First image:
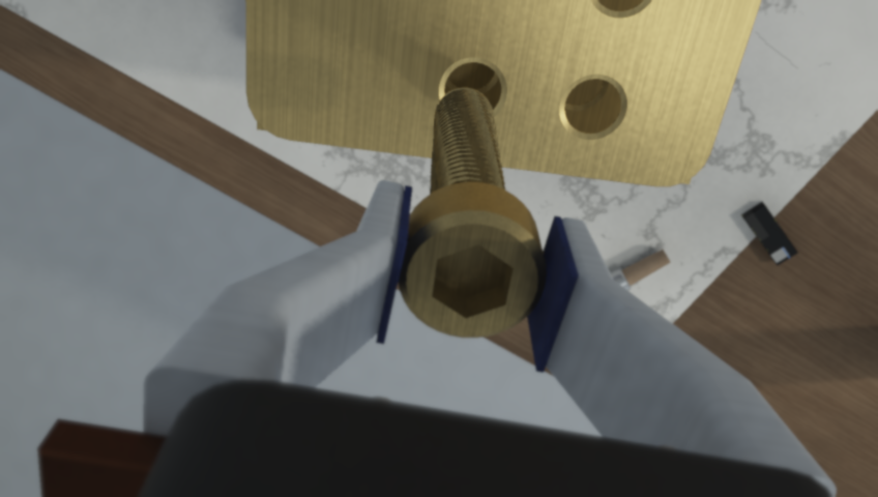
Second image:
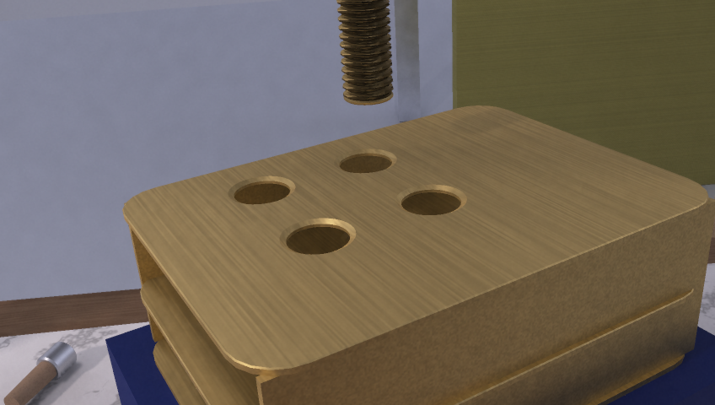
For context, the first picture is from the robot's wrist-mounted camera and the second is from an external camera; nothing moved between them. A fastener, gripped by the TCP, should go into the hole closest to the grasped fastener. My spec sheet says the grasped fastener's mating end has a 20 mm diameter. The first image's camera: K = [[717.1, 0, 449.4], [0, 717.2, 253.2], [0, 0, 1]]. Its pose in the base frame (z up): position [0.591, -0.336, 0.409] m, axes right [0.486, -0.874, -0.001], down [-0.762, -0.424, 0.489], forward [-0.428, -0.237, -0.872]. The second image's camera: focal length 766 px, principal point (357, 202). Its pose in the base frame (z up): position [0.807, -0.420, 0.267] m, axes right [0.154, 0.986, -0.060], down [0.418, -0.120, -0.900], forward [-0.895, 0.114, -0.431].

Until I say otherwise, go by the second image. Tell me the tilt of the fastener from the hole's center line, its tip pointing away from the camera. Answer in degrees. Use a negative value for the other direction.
0

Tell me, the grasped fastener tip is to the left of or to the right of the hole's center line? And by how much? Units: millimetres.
3 mm right

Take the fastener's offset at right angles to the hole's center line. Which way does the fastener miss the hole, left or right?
right

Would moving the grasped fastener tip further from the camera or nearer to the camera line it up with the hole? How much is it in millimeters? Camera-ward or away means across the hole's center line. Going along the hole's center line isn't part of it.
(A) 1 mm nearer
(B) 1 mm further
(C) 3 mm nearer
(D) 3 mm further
C

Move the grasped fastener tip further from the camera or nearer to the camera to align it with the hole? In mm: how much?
3 mm nearer

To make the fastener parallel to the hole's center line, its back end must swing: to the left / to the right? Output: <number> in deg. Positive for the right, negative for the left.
0
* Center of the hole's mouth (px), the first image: (473, 91)
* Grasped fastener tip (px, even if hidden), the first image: (463, 115)
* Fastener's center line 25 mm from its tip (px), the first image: (465, 141)
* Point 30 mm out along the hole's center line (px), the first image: (475, 118)
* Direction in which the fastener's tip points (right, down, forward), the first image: [0.00, -0.49, 0.87]
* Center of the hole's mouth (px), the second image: (365, 160)
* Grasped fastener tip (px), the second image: (368, 97)
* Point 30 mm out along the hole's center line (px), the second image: (361, 87)
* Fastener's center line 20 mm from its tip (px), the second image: (365, 46)
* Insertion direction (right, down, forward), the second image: [0.06, 0.90, 0.43]
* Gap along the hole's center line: 25 mm
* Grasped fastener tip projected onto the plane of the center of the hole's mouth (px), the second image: (371, 157)
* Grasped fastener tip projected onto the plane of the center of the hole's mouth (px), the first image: (462, 93)
